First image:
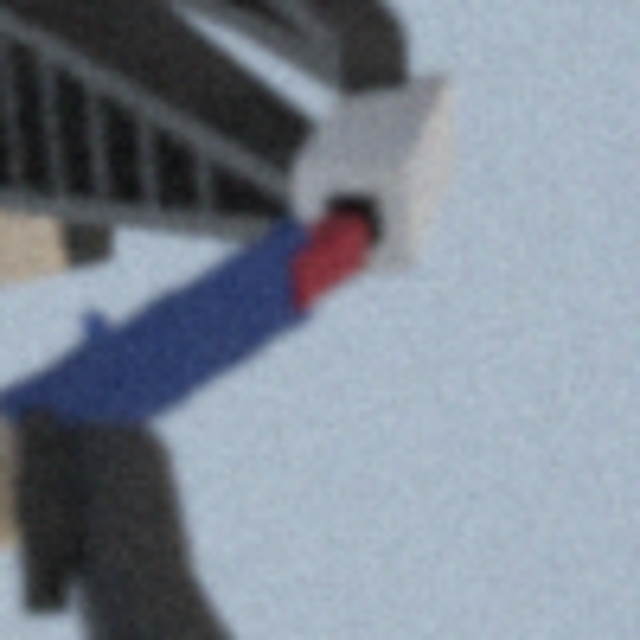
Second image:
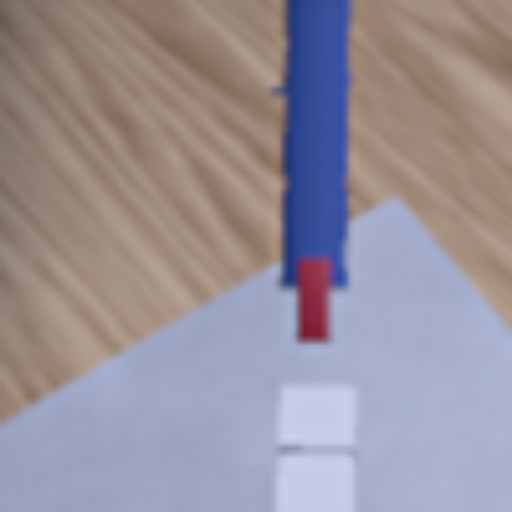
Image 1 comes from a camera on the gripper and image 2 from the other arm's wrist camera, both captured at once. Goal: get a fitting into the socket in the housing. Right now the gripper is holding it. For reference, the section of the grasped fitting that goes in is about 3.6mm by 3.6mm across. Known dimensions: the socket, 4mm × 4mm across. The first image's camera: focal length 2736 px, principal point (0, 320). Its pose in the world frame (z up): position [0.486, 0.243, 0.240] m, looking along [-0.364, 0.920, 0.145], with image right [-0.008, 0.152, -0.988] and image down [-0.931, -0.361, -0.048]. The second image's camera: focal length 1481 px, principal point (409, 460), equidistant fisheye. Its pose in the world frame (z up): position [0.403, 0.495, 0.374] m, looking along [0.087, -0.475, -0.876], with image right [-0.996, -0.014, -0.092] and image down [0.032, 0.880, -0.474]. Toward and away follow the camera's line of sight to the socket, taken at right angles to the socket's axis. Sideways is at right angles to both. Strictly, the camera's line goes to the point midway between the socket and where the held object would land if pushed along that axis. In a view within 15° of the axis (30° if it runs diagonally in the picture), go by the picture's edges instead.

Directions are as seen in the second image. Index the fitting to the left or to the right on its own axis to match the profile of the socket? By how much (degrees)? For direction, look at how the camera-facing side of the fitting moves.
Unclear from this view: probably between 6.0° left and 23.0° right. A closer look or another angle would help.
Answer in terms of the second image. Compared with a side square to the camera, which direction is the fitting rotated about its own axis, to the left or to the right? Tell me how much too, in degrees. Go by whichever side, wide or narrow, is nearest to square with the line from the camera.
Hard to tell from this view: somewhere between 18.0° left and 52.0° right. A closer look or another angle would help.
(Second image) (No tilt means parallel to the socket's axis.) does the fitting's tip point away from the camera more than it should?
yes
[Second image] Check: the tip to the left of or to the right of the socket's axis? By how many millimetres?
left, 1 mm
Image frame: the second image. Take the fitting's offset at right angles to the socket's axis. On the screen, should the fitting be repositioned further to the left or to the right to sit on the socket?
It should be repositioned further to the right.
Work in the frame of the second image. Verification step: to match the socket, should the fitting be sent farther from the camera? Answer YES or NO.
NO
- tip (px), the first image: (343, 242)
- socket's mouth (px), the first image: (352, 221)
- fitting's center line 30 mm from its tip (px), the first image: (79, 407)
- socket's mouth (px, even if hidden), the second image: (319, 400)
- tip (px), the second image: (313, 341)
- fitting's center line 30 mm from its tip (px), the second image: (316, 69)
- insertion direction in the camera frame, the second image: [0.00, 0.93, -0.36]
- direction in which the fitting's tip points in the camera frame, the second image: [0.00, 1.00, -0.02]
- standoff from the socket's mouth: 7 mm
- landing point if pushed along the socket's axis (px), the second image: (311, 402)
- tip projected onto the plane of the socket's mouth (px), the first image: (361, 208)
